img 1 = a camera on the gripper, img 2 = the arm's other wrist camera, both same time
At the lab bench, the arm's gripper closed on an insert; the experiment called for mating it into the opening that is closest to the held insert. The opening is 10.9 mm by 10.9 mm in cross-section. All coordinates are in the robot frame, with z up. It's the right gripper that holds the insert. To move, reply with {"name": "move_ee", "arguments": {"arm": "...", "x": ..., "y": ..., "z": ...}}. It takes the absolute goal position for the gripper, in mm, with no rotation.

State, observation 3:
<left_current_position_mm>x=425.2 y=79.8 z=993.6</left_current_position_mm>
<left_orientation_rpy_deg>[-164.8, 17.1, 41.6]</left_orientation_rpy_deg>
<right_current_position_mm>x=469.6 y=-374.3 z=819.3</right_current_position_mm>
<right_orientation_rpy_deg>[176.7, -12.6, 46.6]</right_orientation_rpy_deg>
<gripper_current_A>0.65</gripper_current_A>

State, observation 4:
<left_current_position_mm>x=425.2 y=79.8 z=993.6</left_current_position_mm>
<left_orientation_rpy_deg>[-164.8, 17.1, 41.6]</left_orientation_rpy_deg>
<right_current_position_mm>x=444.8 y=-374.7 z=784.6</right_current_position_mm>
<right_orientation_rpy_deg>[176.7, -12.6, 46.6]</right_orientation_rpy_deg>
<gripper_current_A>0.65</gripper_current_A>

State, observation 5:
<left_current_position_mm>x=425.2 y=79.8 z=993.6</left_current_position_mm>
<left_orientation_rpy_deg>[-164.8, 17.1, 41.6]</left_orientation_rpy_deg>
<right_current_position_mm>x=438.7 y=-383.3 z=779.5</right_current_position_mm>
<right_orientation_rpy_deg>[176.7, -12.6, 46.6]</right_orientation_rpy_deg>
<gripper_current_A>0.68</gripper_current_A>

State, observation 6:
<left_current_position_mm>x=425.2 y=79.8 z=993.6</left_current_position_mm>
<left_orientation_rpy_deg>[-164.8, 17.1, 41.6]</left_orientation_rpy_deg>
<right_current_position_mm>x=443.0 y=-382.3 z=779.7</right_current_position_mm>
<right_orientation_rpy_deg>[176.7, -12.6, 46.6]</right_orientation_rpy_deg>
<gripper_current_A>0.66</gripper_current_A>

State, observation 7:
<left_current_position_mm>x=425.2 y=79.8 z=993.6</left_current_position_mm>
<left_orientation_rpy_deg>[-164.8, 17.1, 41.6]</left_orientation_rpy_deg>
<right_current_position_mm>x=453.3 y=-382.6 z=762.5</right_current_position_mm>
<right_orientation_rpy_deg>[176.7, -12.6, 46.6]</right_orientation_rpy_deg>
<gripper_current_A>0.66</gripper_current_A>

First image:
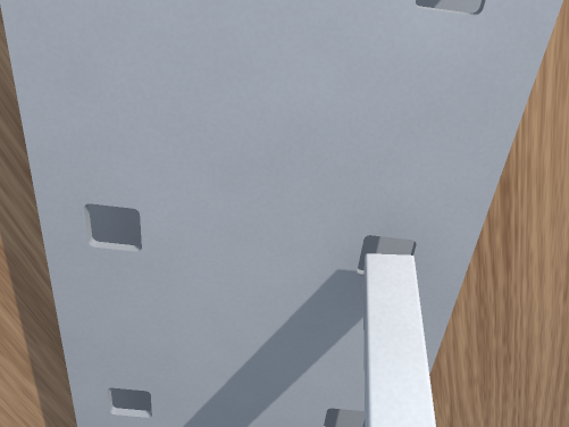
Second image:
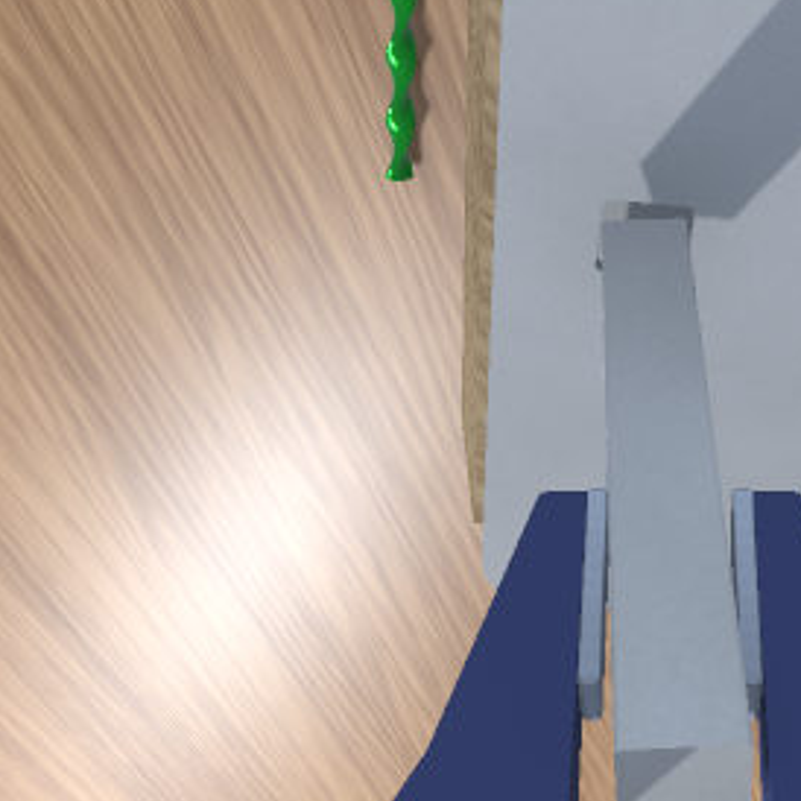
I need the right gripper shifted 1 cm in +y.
{"name": "move_ee", "arguments": {"arm": "right", "x": 453.3, "y": -372.6, "z": 762.5}}
